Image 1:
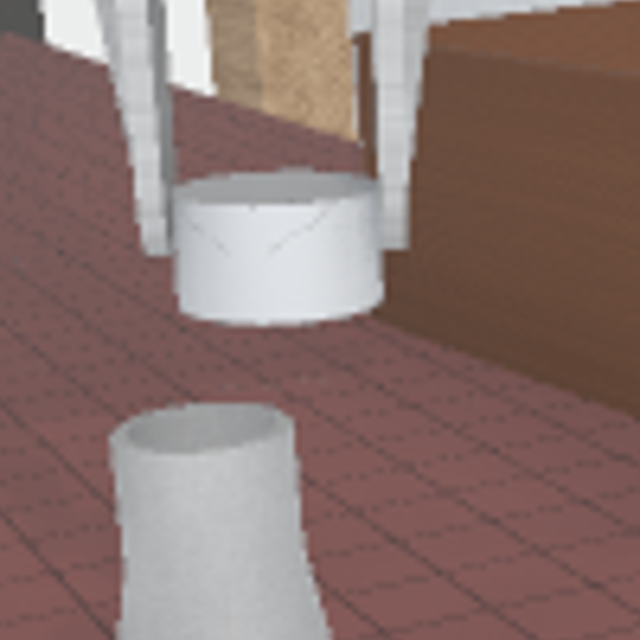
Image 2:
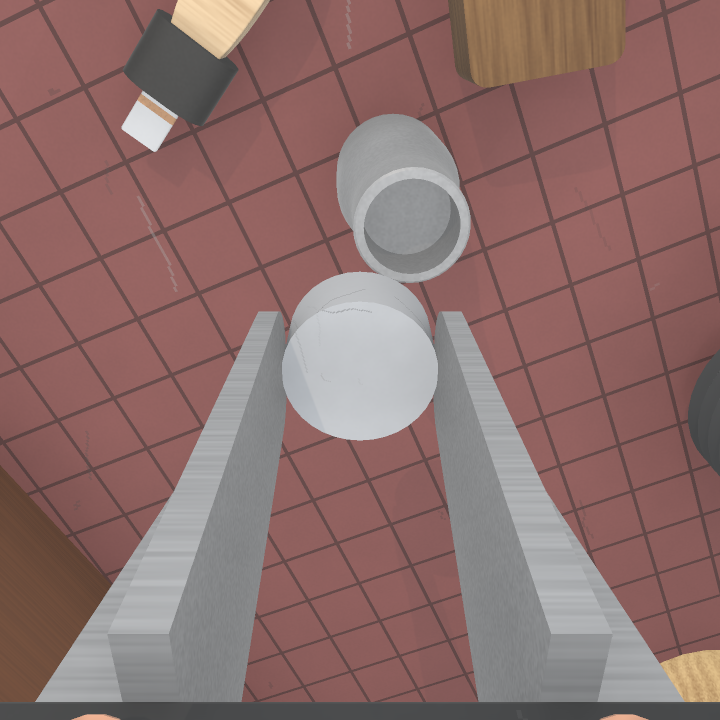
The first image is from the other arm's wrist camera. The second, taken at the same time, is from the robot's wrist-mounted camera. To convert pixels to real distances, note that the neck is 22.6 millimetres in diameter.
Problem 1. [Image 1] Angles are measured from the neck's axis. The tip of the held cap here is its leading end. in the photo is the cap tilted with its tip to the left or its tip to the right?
left
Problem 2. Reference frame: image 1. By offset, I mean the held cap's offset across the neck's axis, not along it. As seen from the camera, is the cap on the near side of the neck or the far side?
far
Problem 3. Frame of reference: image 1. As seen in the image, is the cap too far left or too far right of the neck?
Too far right
